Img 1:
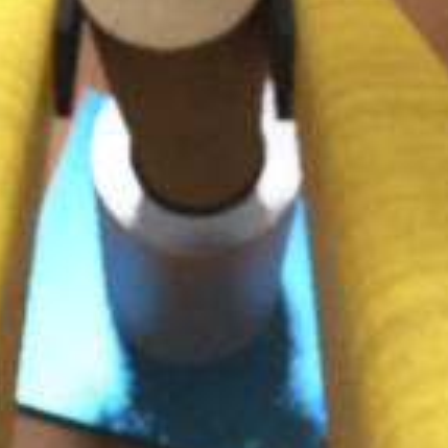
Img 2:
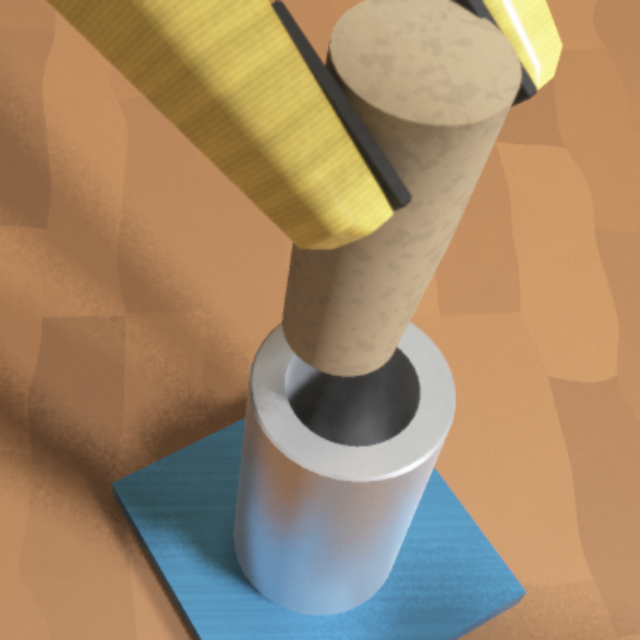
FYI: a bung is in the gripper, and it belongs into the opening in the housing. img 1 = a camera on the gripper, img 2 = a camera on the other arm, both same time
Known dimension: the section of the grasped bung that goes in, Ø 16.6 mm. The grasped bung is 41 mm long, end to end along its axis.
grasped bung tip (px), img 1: (199, 147)
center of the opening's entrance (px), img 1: (197, 150)
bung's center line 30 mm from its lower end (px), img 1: (179, 21)
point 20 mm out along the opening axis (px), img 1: (201, 78)
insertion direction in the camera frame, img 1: [-0.01, 0.53, 0.85]
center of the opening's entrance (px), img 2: (352, 386)
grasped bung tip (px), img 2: (340, 327)
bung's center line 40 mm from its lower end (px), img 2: (422, 67)
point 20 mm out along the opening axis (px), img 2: (376, 293)
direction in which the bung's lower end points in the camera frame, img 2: [-0.10, 0.57, 0.82]
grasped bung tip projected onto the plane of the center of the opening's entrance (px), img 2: (331, 368)
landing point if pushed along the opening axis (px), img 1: (197, 178)
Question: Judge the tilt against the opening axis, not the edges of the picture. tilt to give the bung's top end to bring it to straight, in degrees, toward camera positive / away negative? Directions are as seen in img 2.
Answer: +4°
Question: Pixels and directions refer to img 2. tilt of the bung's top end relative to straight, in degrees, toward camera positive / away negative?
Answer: -4°
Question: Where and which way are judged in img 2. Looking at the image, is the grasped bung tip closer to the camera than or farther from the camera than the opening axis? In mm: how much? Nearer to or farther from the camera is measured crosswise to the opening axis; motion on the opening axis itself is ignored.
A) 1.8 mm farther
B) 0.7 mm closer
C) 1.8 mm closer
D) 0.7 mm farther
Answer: A
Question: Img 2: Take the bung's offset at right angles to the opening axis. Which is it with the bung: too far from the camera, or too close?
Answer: Too far from the camera, 1.8 mm.
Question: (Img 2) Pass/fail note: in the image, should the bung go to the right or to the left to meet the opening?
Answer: To the right
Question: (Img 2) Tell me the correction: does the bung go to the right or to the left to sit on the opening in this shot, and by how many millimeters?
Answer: To the right, 3.1 millimeters
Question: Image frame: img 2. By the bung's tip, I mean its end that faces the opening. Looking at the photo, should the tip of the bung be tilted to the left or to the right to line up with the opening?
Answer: To the right.
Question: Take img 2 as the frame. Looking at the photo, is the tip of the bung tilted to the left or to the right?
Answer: To the left.
